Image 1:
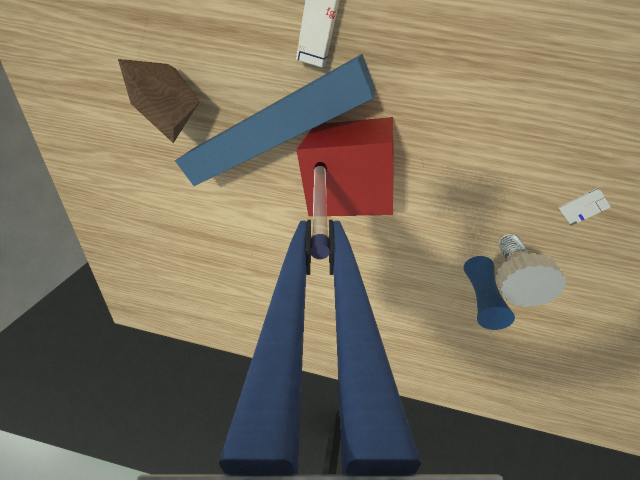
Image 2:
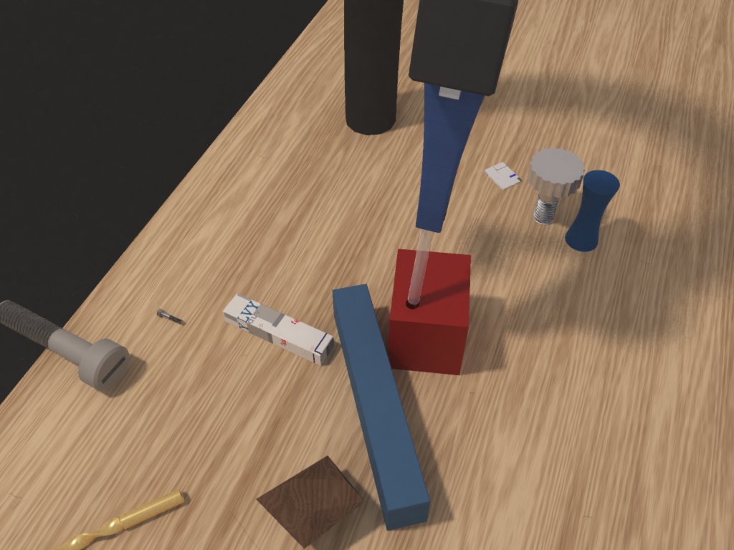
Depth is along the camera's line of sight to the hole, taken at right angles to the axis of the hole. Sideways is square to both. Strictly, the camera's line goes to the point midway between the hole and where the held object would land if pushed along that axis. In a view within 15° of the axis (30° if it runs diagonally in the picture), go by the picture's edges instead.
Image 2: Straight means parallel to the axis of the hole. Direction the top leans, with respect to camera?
Away from the camera.
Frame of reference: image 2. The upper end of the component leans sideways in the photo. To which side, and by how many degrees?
Right, 5°
